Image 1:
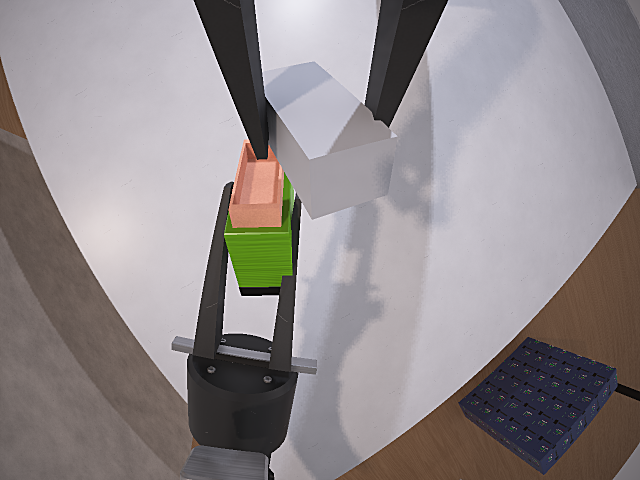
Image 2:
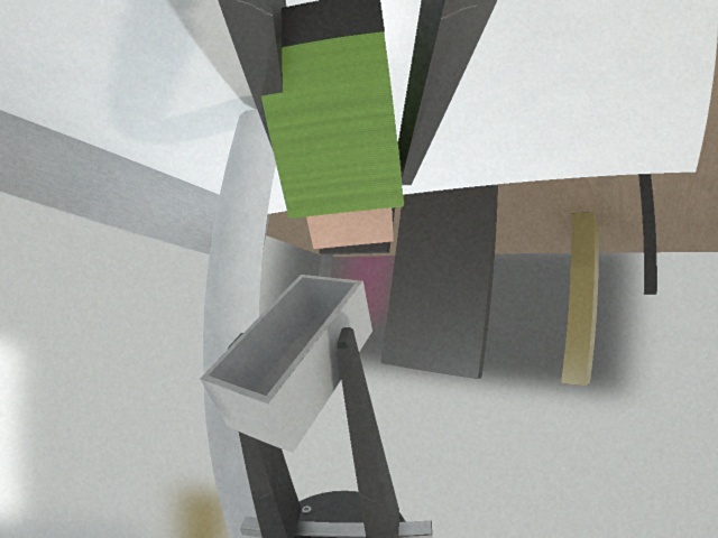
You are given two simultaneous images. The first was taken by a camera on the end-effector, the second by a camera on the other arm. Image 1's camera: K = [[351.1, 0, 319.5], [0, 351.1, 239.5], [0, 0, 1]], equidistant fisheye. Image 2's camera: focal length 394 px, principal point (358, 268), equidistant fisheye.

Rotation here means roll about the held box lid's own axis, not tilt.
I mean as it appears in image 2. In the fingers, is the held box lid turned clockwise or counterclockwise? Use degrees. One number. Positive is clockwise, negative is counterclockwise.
22

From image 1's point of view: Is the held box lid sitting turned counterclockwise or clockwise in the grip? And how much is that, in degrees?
22 degrees counterclockwise
